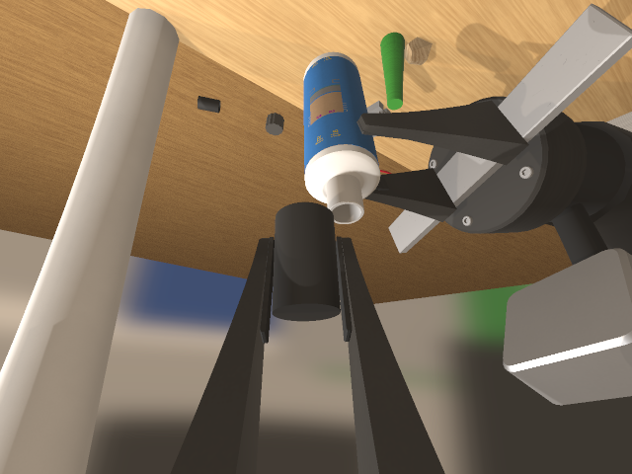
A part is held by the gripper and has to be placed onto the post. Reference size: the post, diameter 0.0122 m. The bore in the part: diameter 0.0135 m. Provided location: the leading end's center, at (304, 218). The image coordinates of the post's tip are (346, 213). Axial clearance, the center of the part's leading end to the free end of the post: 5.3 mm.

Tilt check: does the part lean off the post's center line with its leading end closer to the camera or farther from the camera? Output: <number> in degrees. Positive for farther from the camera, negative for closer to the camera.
-7
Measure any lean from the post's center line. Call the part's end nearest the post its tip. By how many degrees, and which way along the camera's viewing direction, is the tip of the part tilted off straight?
7° toward the camera
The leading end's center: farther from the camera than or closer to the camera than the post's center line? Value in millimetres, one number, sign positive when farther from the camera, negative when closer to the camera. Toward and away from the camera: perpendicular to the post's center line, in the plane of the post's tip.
-5.9
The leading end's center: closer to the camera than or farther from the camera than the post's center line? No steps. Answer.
closer
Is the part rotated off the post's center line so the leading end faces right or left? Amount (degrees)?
0 degrees
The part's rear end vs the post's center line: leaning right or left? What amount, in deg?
0 degrees
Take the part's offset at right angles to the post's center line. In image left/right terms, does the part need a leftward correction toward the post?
No
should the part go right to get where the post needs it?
yes
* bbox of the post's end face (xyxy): [327, 201, 364, 224]
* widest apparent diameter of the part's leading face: 58 px
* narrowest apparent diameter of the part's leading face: 31 px
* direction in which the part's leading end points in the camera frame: [-0.03, -0.88, 0.48]
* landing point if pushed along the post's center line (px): (304, 205)
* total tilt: 7 degrees
